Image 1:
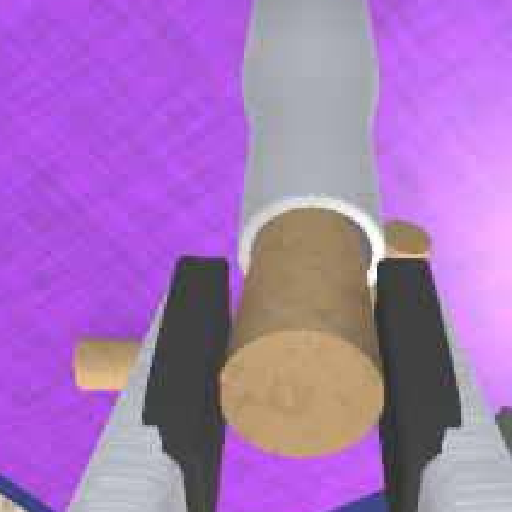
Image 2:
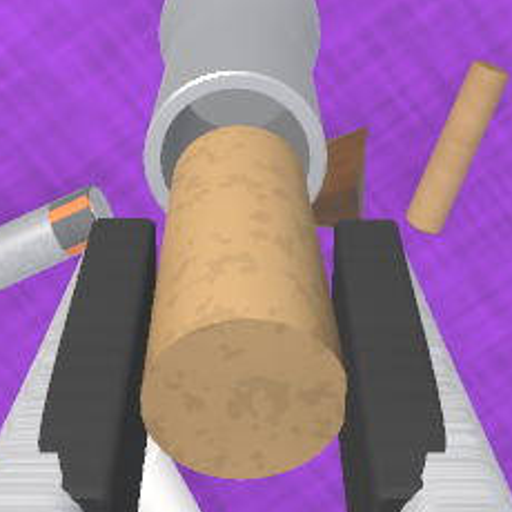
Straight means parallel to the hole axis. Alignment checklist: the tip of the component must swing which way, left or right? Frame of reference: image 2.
right
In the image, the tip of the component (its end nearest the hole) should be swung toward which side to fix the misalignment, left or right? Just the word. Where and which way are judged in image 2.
right
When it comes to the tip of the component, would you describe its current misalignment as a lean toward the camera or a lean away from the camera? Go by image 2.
Toward
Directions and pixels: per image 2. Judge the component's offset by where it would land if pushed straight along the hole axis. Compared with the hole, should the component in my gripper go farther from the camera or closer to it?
It should go closer to the camera.
